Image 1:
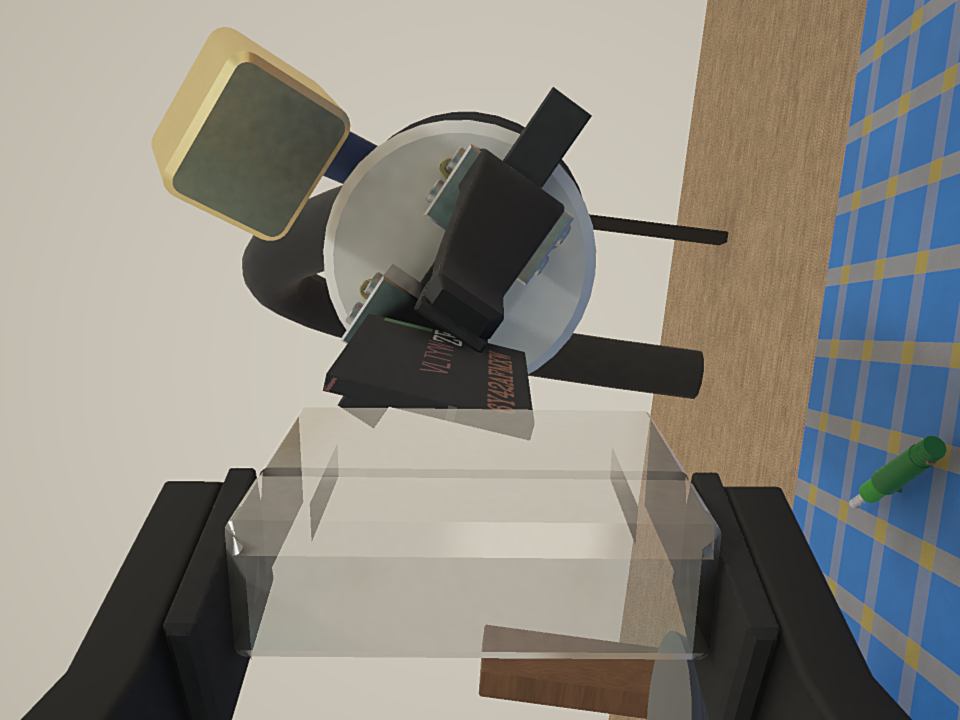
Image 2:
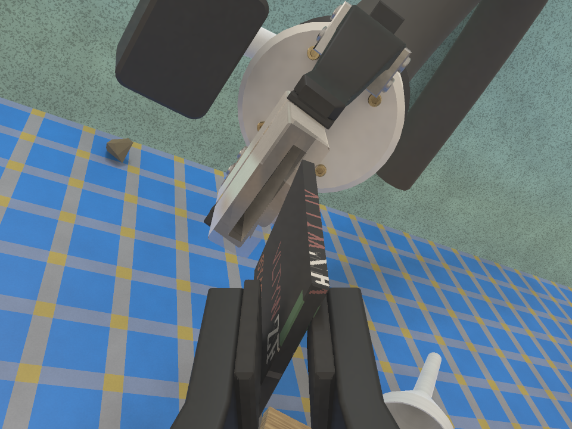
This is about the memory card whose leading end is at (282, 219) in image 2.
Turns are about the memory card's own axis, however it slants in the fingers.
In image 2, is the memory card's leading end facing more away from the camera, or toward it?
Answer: Away
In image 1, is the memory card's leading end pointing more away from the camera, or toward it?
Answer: Toward
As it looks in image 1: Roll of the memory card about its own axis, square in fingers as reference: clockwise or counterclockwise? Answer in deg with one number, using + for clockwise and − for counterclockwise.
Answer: -21
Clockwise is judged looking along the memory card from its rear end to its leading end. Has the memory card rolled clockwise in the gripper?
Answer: Yes
